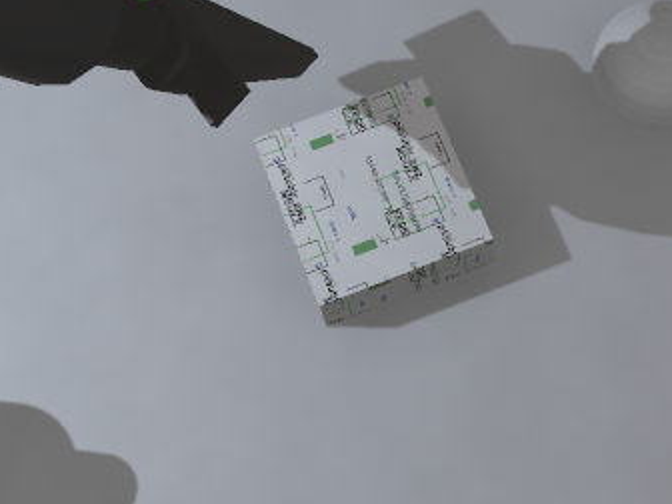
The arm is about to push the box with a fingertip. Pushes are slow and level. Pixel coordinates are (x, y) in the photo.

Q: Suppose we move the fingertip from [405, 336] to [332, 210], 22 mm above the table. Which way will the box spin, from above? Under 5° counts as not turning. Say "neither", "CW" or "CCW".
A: CW
